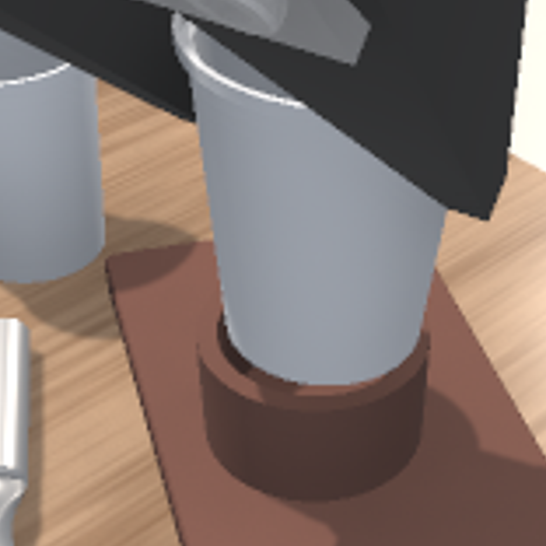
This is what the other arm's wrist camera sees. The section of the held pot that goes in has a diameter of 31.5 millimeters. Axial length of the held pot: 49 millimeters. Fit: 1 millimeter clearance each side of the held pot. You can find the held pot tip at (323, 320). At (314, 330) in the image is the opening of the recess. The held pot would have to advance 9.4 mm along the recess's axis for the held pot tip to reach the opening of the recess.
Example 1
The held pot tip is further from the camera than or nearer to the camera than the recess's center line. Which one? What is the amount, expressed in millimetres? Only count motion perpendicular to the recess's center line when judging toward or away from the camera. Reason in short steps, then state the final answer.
Tip at (323, 320), recess at (314, 330)
Gap along the axis ≈ 9.4 mm
Pushed straight in, it lands at (323, 363)
Its miss has a component of 33.4 px nearer to the camera
Scale that way ≈ 3.83 px/mm
Offset = 33.4 / 3.83 = 8.7 mm
Answer: 8.7 mm nearer
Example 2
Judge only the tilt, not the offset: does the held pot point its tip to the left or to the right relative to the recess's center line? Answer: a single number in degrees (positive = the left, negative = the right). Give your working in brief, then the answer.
Tip at (323, 320)
30 mm back along its center line: (330, 157)
If it were straight, that would be at (324, 157)
The difference has a component of 5.6 px to the right
At about 6.97 px/mm, that's 5.6 / 6.97 = 0.8 mm
Its tail end leans asin(0.8 / 30) = 2° that way, so its tip points to the left
Answer: 2
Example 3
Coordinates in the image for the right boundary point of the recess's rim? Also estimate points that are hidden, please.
(410, 331)
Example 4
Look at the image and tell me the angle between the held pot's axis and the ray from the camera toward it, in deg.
51
